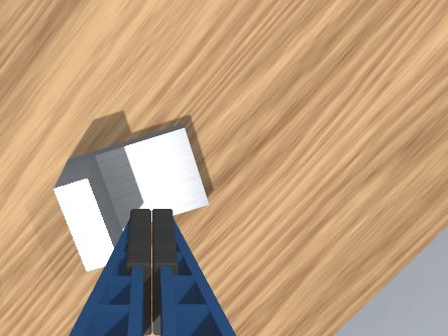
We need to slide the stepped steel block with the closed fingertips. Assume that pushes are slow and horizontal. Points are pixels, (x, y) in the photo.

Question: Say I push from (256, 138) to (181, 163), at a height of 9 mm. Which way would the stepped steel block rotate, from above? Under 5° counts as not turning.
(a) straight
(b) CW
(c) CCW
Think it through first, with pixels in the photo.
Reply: In the photo, it goes mostly left.
The center of mass is at (116, 195). Projected to the push's height, it's at (117, 189).
The push's line passes through the center of mass.
Pushing left, through the center of mass, slides it with almost no turn.
Answer: a
